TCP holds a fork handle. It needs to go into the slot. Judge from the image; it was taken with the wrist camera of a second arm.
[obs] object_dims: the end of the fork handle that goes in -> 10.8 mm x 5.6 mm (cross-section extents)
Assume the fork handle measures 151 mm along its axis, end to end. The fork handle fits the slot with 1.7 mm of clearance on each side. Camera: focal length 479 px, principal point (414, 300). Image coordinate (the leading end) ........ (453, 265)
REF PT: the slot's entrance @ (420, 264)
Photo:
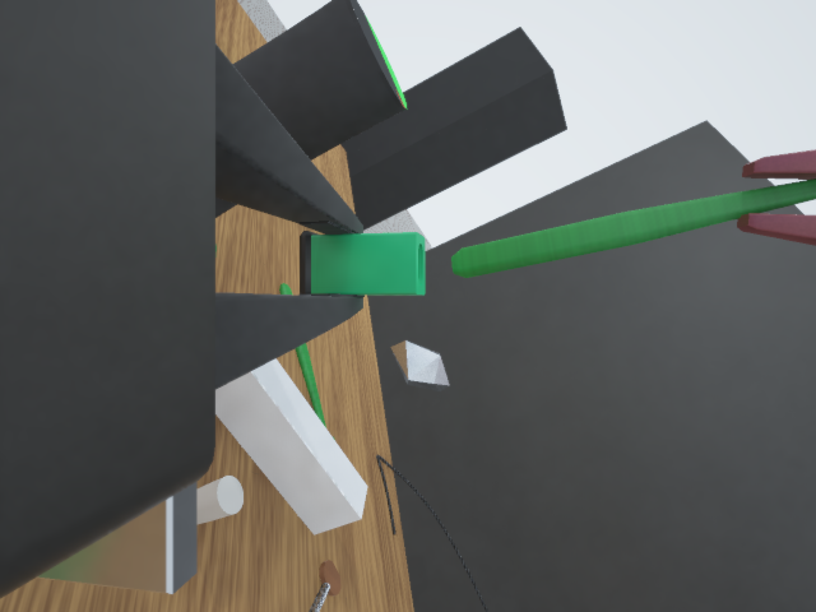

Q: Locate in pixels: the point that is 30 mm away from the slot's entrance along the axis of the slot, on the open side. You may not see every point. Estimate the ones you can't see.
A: (512, 263)

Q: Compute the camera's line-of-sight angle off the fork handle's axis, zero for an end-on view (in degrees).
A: 75.6

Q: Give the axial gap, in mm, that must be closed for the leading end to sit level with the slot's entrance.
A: 9.8 mm

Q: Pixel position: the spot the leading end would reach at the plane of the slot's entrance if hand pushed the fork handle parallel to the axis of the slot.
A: (425, 265)

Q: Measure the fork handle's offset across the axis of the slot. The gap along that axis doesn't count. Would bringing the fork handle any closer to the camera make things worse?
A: No

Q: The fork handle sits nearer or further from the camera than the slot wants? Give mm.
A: Further, 8.4 mm.

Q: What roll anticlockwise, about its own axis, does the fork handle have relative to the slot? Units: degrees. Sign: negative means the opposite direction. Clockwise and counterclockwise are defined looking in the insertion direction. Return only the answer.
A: -16.4

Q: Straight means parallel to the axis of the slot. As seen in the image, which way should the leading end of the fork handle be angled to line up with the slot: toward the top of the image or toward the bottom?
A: top

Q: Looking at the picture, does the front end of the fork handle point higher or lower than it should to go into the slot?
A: lower

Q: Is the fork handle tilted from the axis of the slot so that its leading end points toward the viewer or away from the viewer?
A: away

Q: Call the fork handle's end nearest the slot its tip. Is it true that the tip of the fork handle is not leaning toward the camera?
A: Yes

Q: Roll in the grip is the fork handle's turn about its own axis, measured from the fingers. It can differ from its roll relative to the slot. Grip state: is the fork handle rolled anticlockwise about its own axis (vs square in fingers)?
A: no
